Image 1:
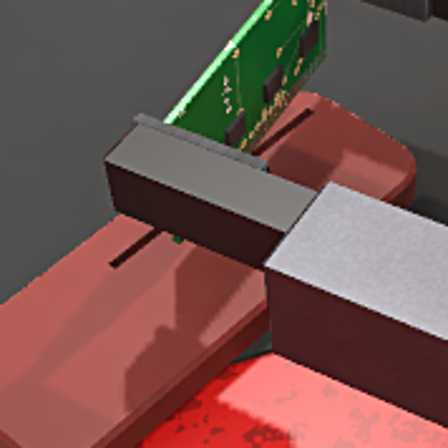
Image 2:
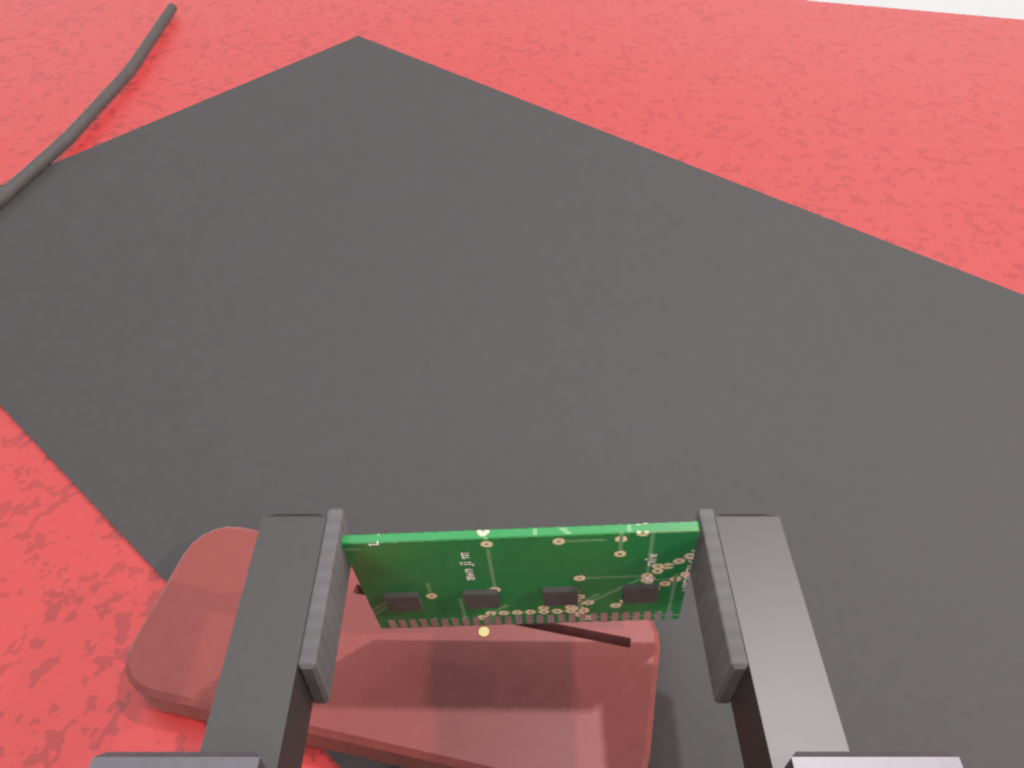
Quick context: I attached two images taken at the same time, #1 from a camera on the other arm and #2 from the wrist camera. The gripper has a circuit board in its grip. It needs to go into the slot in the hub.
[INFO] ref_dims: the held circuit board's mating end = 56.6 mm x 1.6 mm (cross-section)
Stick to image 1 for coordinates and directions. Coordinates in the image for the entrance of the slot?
[215, 184]

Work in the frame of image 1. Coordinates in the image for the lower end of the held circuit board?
[253, 145]

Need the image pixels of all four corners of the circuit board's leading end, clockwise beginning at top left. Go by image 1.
[317, 56], [324, 59], [182, 242], [175, 239]

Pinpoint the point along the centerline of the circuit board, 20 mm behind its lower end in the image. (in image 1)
[249, 77]

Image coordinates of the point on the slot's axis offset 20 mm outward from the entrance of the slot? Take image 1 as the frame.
[206, 113]

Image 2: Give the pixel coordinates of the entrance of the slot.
[488, 614]

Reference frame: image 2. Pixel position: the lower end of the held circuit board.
[528, 620]

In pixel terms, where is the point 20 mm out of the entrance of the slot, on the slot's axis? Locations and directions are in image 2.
[485, 562]

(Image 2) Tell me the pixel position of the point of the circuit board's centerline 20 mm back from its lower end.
[522, 572]

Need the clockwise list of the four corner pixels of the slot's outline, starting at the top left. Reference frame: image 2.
[358, 584], [629, 637], [628, 647], [354, 593]

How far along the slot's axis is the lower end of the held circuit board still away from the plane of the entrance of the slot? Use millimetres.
6.6 mm

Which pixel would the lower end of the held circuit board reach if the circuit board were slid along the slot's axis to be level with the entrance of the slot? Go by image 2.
[528, 636]

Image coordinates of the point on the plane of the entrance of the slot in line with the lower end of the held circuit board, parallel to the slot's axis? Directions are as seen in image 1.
[255, 167]

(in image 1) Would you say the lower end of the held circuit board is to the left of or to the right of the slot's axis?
Right

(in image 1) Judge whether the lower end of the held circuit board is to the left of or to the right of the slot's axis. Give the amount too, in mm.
8.4 mm right

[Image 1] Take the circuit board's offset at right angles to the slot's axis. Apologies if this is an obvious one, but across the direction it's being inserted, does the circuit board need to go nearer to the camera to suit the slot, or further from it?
nearer

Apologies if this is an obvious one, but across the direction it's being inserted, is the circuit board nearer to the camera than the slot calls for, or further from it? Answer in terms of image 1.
further

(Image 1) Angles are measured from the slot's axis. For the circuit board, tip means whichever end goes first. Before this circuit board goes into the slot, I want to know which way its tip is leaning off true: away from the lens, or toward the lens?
Away from the lens

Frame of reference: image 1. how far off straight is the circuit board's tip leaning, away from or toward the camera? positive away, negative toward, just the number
+5.0°

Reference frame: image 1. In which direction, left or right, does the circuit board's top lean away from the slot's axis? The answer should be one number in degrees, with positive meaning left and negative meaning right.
-1.2

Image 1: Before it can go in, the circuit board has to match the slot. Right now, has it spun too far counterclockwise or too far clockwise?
counterclockwise

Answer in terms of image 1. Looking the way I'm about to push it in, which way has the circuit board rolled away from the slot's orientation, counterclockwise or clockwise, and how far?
Counterclockwise, 12.5°.

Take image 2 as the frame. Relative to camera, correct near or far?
Far

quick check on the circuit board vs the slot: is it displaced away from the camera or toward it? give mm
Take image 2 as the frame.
toward the camera, 4.8 mm
